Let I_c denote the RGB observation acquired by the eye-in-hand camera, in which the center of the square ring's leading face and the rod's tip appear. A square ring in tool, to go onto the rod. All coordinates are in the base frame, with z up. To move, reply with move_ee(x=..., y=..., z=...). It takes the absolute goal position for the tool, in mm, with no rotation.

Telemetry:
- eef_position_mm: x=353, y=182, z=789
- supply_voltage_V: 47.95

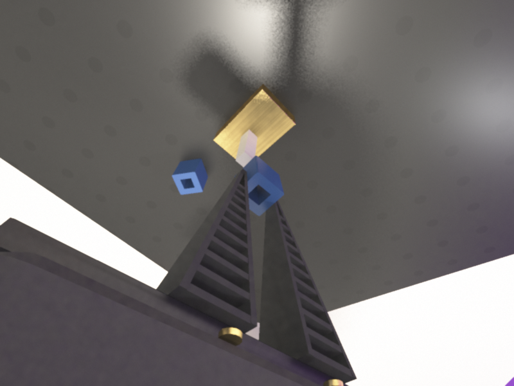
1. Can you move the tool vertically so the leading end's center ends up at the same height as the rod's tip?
move_ee(x=353, y=182, z=778)
